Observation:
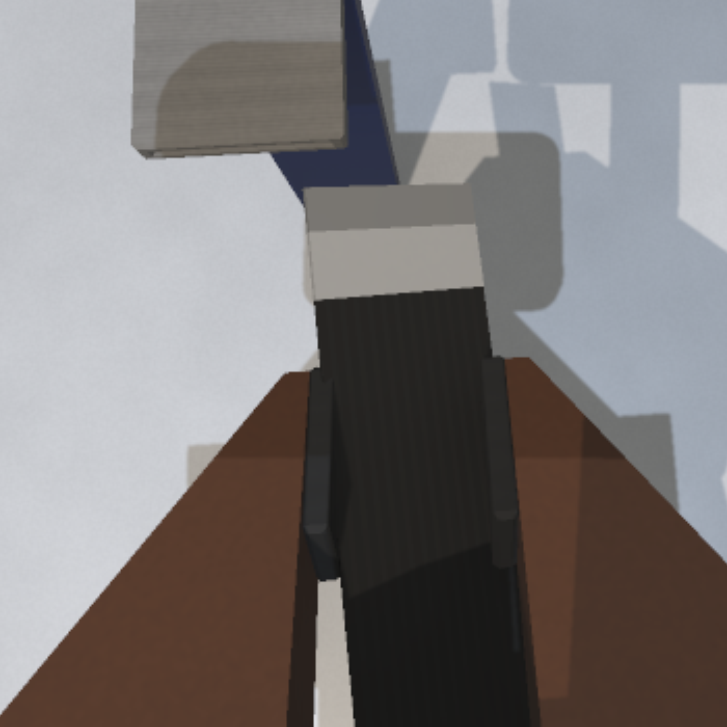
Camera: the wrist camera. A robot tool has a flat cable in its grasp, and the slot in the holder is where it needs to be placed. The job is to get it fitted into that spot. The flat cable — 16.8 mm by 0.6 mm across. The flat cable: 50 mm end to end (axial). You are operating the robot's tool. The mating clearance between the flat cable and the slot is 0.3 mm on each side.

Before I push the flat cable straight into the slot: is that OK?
Not yet. Tilt the flat cable's rear end 4° left, pivoting on its tip. Twist it 27° counterclockwise, as seen from its rear end. Move the flat cable 0.0139 m left and 0.0071 m away from the camera. Then push it straight in.

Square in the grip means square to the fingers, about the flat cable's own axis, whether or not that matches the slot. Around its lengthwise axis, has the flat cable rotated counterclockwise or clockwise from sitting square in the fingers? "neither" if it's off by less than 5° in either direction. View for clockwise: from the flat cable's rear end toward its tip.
clockwise
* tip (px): (389, 186)
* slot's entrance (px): (242, 149)
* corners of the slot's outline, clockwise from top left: (151, 152), (330, 142), (331, 146), (154, 155)
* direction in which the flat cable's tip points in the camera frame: [-0.13, -0.96, 0.24]
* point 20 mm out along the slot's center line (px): (242, 355)
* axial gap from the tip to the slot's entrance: 0.0059 m
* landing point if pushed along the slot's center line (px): (387, 125)
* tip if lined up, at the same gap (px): (242, 207)
